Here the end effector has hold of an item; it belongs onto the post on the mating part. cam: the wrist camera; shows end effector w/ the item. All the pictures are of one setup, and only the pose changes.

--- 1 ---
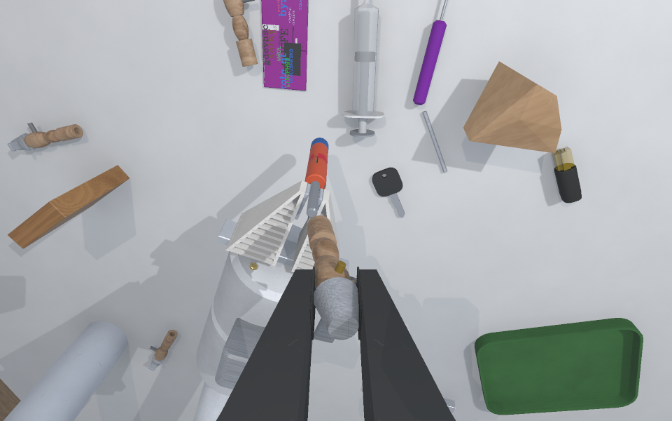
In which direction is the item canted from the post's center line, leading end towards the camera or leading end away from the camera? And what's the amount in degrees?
Away, 7 degrees

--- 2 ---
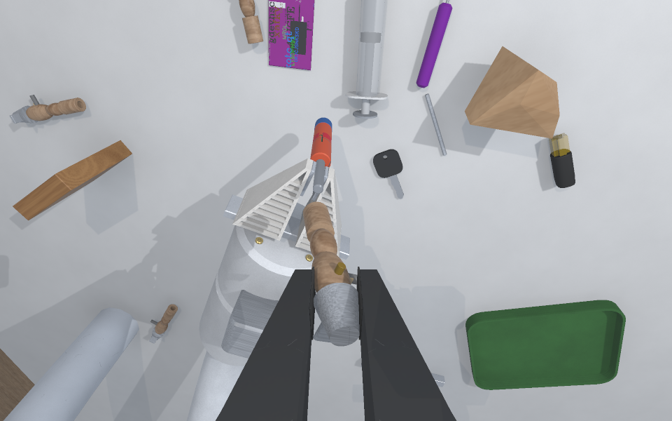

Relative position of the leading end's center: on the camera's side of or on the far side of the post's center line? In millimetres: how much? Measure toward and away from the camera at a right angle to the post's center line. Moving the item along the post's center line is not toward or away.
Camera's side, 1.2 mm

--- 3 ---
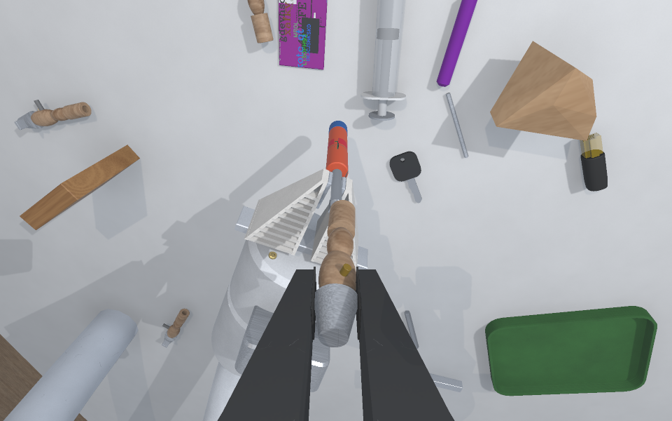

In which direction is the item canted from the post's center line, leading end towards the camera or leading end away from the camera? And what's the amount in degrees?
0 degrees

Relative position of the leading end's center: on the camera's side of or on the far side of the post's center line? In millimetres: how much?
Camera's side, 1.6 mm

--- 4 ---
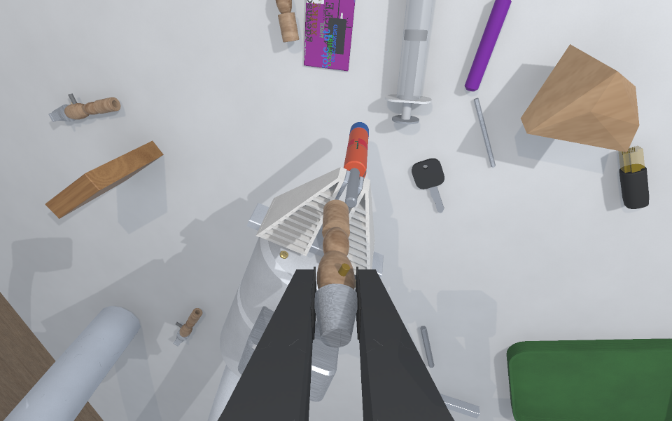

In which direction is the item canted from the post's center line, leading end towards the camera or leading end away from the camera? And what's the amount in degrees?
Towards, 1 degree

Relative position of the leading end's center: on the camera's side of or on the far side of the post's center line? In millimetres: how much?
Far side, 4.1 mm
